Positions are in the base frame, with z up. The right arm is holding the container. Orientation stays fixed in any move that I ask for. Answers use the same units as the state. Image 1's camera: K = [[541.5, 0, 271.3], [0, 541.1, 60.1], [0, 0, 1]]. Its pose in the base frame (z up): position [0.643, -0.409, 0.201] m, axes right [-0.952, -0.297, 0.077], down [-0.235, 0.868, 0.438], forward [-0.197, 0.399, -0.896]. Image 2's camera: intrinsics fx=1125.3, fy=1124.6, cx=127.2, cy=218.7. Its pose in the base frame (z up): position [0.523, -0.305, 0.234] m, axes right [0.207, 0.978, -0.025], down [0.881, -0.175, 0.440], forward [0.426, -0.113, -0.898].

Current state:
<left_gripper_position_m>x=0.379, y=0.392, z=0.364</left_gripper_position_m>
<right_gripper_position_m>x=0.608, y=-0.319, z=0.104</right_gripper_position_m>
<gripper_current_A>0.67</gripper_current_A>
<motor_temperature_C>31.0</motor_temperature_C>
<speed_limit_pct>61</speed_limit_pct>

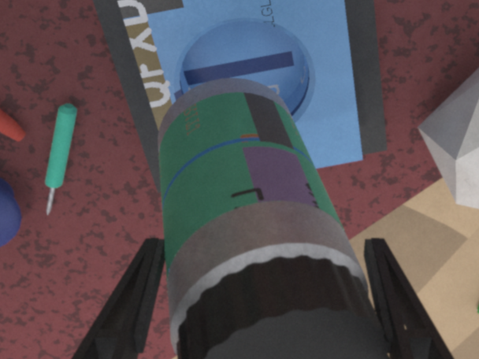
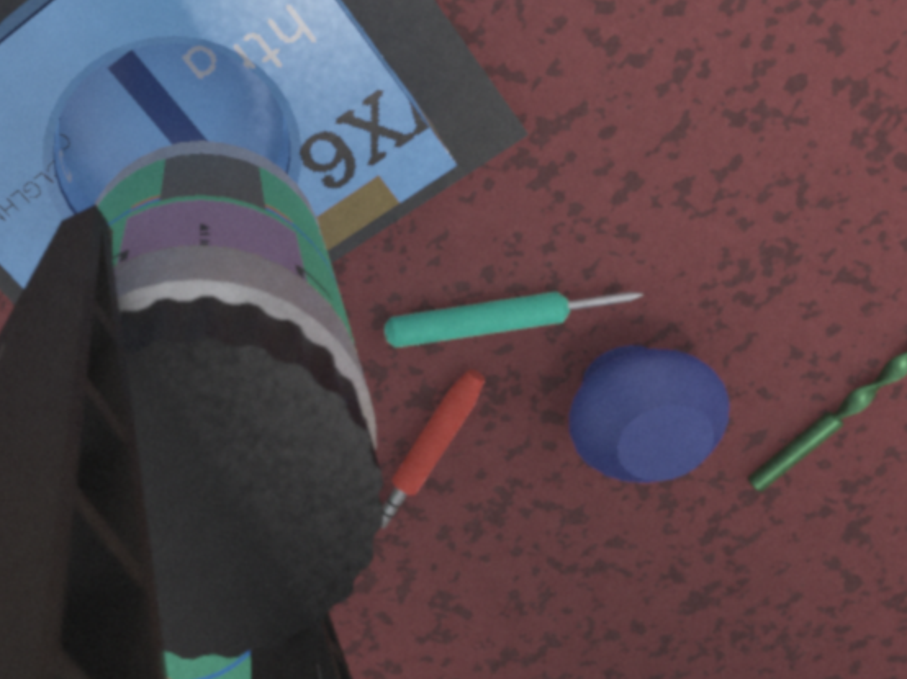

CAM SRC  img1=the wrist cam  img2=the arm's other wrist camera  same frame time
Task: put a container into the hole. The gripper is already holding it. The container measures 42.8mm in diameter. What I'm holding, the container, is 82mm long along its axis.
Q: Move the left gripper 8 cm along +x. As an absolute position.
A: x=0.459, y=0.392, z=0.364
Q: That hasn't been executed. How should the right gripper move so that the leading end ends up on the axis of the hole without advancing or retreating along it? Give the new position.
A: x=0.602, y=-0.323, z=0.104
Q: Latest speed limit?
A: 61%
